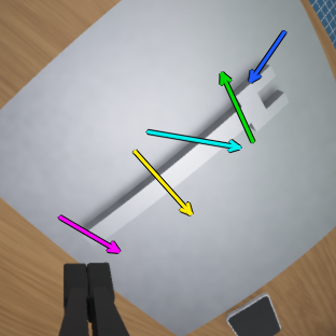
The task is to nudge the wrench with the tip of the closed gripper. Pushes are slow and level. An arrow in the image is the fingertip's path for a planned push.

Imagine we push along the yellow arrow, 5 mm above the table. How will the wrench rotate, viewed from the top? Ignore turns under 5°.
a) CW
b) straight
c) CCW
c
